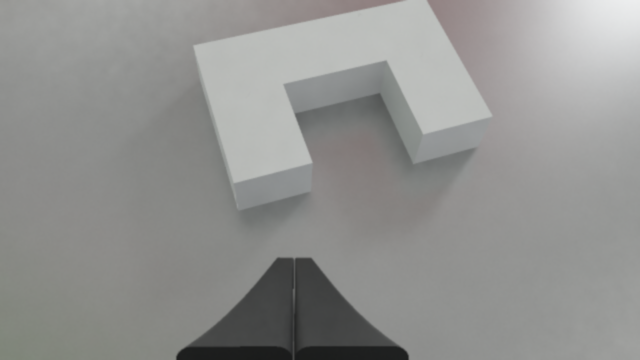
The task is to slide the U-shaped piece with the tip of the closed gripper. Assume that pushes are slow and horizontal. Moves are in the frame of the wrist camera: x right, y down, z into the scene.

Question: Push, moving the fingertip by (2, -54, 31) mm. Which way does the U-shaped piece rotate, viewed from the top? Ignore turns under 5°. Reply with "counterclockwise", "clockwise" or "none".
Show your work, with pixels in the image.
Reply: The push goes from (294, 272) to (304, 99).
In the image, it goes mostly up.
The center of mass is at (333, 88). Projected to the push's height, it's at (334, 82).
The push's line passes left of the center of mass.
Pushing up, left of the center of mass, turns it clockwise.
Answer: clockwise
